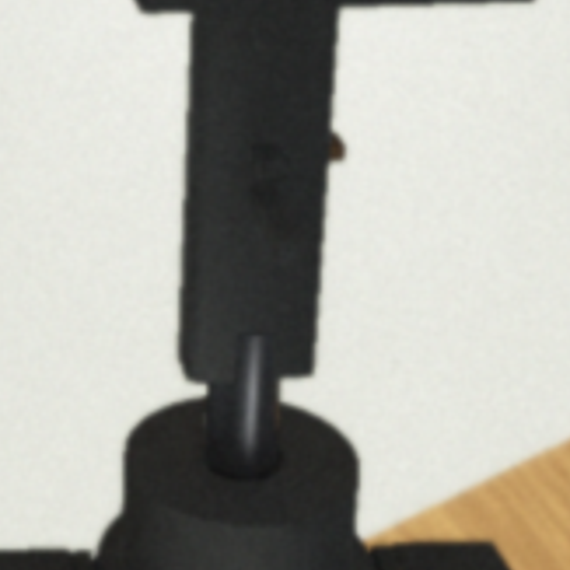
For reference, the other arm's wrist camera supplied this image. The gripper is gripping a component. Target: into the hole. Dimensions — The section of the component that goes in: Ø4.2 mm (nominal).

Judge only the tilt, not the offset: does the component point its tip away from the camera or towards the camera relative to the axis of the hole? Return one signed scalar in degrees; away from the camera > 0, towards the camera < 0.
0.0
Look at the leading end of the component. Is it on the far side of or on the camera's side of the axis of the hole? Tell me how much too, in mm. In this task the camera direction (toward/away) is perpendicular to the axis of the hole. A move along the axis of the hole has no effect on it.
Camera's side, 1.6 mm
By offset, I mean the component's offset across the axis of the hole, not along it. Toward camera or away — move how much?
1.6 mm away from the camera.
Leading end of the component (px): x=240, y=455
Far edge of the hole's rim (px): x=242, y=434
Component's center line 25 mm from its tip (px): x=262, y=50
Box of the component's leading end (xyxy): [203, 435, 276, 476]
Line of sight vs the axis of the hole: 57.0 degrees
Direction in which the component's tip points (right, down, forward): [0.00, 0.93, 0.36]
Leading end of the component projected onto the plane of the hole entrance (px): x=239, y=471
